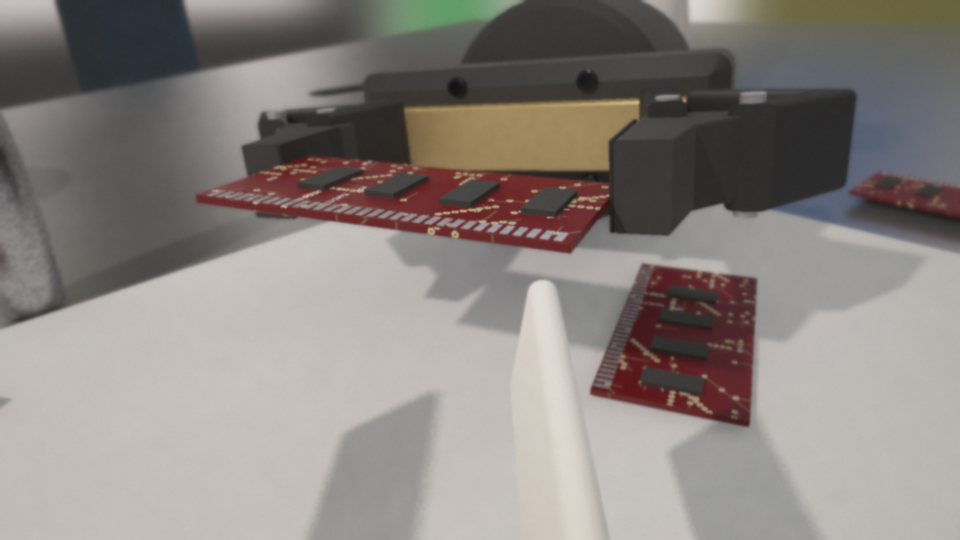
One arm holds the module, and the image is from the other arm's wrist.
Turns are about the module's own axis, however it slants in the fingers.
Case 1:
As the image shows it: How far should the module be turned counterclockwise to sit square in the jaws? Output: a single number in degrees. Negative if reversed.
+5
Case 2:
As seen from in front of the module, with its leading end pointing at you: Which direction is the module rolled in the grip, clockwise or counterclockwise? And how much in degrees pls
clockwise, 5 degrees
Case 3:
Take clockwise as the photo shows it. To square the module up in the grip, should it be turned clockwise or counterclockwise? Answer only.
counterclockwise
